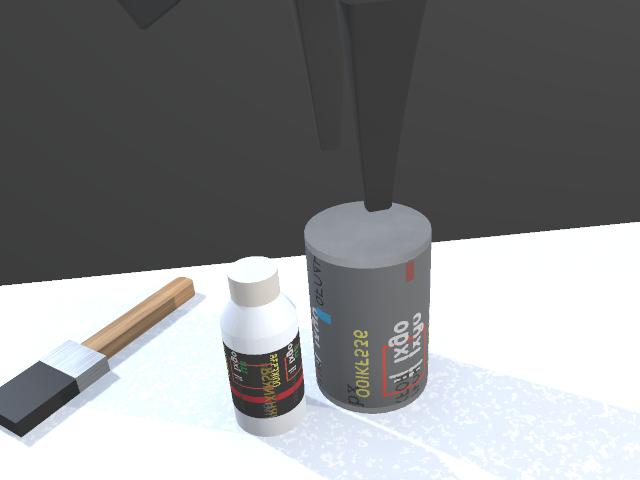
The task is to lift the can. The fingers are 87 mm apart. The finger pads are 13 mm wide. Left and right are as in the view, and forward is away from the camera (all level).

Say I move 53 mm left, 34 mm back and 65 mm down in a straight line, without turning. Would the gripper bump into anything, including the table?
No
